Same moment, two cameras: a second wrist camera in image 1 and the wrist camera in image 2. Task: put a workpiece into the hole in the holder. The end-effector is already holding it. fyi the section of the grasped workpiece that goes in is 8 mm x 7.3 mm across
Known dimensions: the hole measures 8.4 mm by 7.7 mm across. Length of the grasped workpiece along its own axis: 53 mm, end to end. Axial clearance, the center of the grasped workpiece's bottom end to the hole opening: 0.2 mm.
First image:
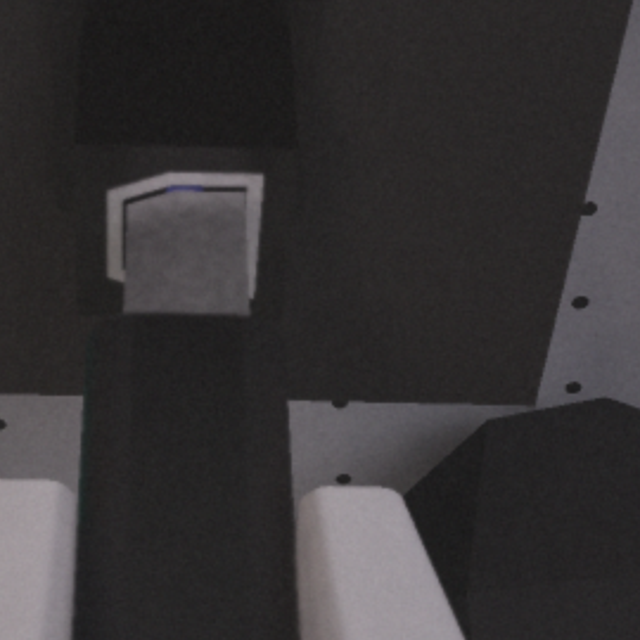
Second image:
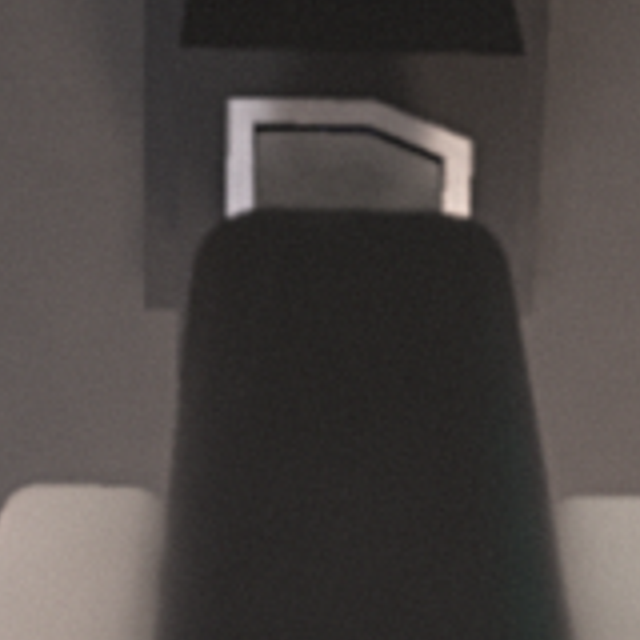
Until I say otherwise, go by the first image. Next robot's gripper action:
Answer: It's lined up and straight, so slide it straight in.
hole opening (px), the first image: (183, 236)
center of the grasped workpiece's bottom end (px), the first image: (184, 237)
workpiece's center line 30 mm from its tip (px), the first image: (184, 616)
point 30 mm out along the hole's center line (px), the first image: (182, 611)
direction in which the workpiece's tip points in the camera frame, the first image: [0.01, -0.73, 0.68]
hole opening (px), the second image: (347, 223)
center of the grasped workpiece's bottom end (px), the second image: (345, 226)
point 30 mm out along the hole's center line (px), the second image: (358, 559)
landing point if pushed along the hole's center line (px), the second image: (345, 225)
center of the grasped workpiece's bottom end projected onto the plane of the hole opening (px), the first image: (184, 235)
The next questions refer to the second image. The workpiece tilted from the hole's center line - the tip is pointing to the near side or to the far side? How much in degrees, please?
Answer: 0°
